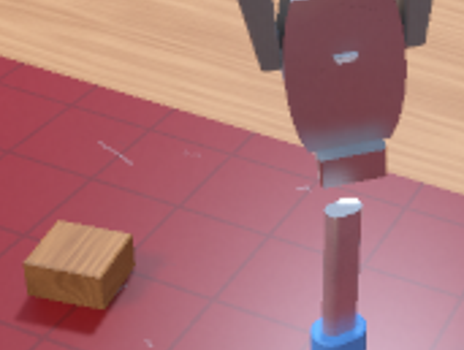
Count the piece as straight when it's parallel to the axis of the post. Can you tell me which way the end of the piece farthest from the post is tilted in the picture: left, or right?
Left
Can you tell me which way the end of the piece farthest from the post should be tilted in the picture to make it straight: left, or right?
Right
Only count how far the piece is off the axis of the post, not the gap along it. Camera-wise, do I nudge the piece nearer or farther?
nearer
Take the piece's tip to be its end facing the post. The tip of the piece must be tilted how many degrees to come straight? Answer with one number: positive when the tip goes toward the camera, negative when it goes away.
+20.9°
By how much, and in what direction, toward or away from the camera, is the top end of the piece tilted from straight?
20.9° toward the camera
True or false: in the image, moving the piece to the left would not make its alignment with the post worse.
True
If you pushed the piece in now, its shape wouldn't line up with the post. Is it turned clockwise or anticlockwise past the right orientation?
It's turned clockwise past it.
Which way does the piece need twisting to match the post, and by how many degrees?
Counterclockwise, 20.3°
